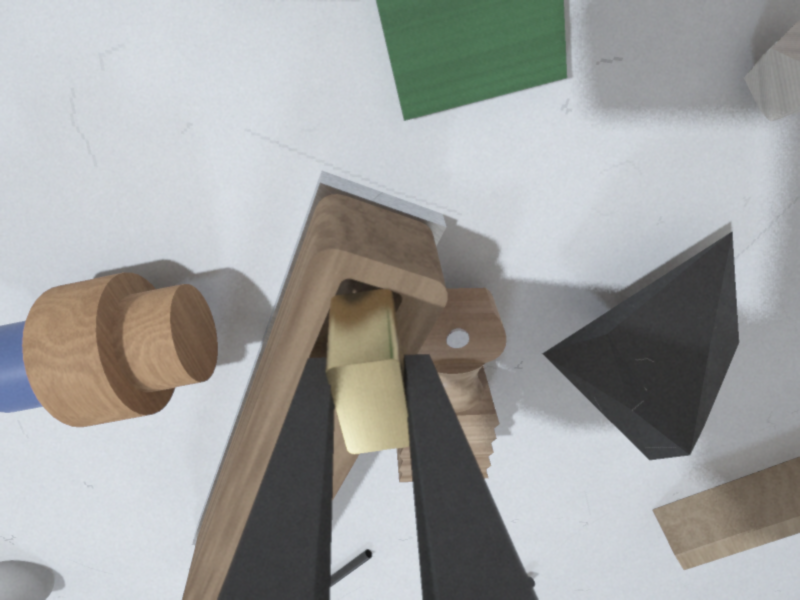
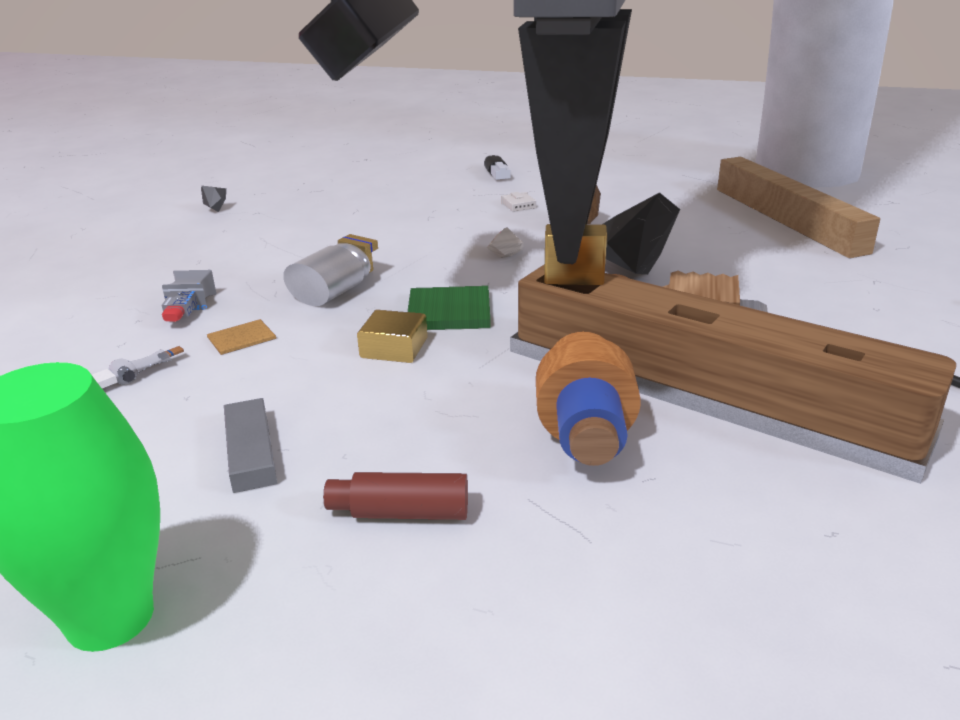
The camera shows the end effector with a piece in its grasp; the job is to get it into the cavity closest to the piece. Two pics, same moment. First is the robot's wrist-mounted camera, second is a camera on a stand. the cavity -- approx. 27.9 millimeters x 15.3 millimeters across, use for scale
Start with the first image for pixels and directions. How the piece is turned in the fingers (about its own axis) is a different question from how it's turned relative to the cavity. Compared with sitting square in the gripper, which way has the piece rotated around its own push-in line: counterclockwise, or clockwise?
It has rotated counterclockwise, by 7.3 degrees.
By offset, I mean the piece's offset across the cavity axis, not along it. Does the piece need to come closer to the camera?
Yes.
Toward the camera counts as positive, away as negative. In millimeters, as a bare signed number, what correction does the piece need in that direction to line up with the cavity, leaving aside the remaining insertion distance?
2
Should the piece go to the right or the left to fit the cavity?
It should go to the left.
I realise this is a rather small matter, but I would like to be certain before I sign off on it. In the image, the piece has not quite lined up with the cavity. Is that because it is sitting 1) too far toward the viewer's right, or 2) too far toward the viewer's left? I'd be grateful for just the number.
1
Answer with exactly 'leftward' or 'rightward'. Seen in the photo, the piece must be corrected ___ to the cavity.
leftward
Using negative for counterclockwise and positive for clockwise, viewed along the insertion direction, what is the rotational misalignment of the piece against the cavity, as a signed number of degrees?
-29.5°
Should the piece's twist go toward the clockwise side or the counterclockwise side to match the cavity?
clockwise
